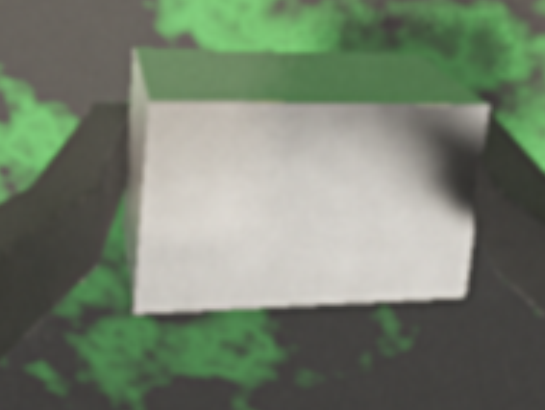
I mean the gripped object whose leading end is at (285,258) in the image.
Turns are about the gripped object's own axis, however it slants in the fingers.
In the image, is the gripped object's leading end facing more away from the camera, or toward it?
Away
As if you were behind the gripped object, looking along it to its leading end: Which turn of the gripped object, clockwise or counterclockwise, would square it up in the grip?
Clockwise
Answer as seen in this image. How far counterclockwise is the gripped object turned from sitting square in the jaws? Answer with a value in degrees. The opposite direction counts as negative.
+13
